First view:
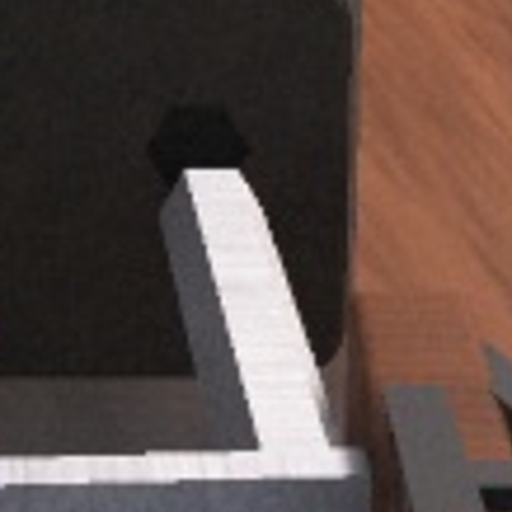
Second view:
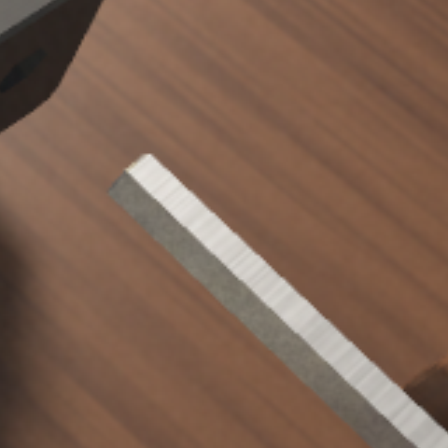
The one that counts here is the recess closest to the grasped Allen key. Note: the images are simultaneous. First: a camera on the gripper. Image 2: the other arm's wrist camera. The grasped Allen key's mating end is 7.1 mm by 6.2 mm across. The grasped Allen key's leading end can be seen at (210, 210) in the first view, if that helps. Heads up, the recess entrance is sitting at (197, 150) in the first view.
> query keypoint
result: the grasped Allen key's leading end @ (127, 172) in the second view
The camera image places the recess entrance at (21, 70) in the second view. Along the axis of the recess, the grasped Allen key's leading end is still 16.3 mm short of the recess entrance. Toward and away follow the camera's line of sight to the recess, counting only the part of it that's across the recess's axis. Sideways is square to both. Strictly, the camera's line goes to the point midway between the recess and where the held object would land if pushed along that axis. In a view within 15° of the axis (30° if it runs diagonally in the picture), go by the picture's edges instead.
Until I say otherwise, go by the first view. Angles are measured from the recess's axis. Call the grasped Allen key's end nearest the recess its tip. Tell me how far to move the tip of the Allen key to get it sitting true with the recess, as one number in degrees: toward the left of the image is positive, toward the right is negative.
-4°
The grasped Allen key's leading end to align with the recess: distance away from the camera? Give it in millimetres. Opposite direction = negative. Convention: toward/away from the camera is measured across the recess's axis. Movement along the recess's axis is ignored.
0.6
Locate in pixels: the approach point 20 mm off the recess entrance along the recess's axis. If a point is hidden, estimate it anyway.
(201, 235)
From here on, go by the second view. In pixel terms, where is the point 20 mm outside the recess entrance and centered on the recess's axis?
(145, 204)
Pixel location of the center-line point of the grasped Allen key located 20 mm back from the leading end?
(270, 308)
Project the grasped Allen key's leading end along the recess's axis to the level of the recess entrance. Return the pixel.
(27, 65)
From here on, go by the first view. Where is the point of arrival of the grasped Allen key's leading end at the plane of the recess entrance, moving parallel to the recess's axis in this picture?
(206, 142)
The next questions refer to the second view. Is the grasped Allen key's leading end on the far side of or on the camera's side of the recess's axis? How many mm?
0.2 mm to the camera's side
